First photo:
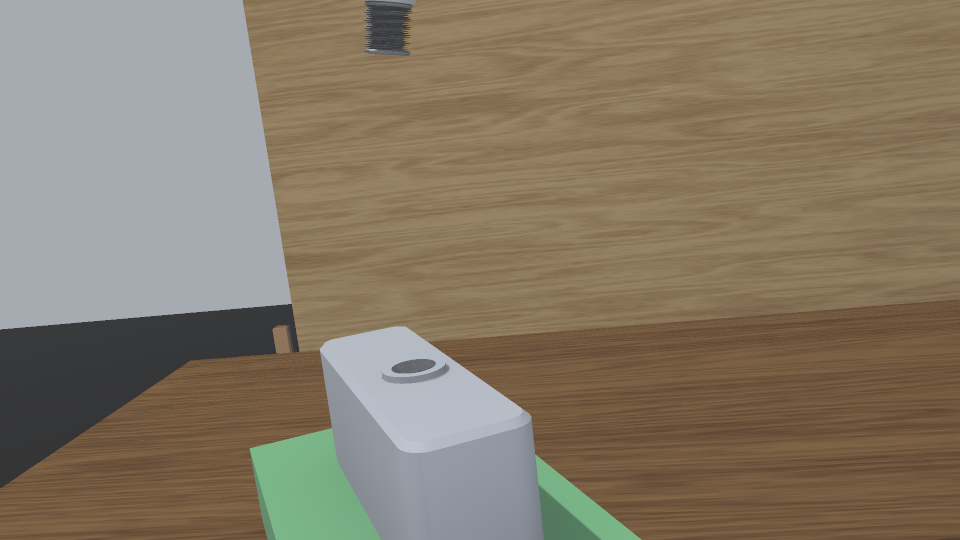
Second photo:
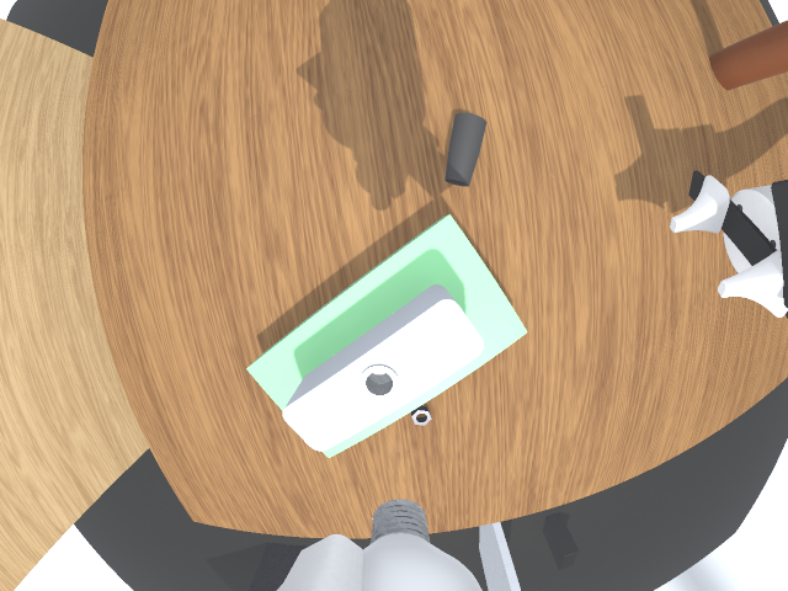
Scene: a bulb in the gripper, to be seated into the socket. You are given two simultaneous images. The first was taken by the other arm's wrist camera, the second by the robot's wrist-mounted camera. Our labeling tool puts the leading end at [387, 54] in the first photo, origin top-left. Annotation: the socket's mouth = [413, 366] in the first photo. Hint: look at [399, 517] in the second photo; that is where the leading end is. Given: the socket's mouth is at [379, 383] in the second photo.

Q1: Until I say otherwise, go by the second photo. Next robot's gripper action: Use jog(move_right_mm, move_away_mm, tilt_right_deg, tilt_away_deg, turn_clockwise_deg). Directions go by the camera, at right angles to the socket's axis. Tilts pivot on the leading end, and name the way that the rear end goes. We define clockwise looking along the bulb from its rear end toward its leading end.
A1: jog(-9.0, 8.4, 0, 11, 0)
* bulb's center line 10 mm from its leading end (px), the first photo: [388, 12]
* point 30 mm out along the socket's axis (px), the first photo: [399, 262]
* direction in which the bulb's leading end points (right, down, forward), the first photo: [-0.07, 0.97, 0.25]
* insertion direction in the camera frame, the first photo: [0.11, 0.98, 0.19]
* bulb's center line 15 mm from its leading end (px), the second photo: [400, 564]
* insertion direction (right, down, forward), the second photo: [0.02, -0.19, 0.98]
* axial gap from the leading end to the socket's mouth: 84.1 mm
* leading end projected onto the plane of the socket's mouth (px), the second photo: [400, 368]
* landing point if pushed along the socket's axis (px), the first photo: [429, 377]
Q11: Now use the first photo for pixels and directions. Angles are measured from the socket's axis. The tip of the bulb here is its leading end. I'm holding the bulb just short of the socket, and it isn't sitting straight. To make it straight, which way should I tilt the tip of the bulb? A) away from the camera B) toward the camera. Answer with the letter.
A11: B
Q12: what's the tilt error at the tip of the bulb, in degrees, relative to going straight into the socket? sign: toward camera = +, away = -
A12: -5°
